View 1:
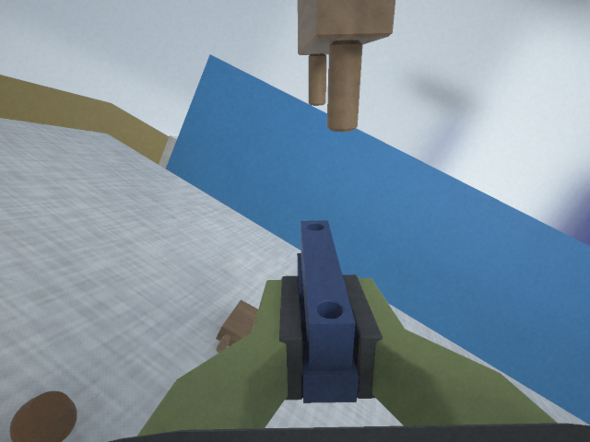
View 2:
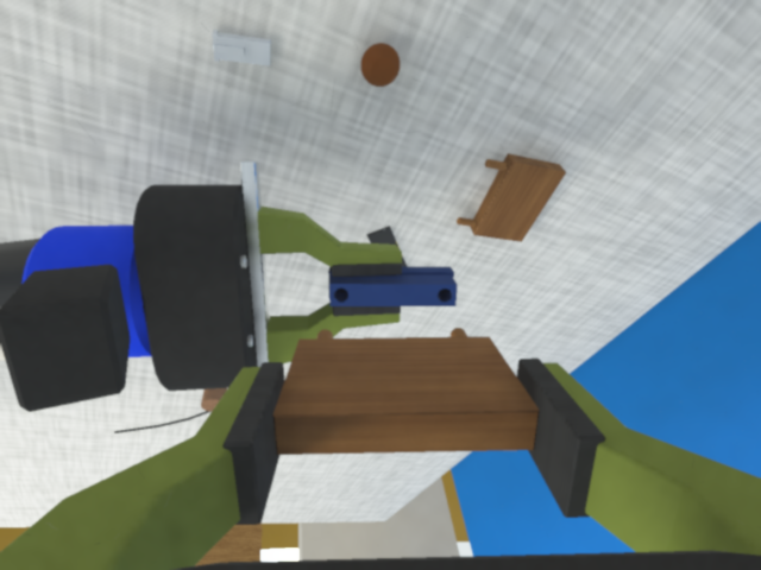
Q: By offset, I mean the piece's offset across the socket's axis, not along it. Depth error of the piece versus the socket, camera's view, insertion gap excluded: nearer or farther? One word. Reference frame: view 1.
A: nearer

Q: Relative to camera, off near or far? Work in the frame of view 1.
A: Near
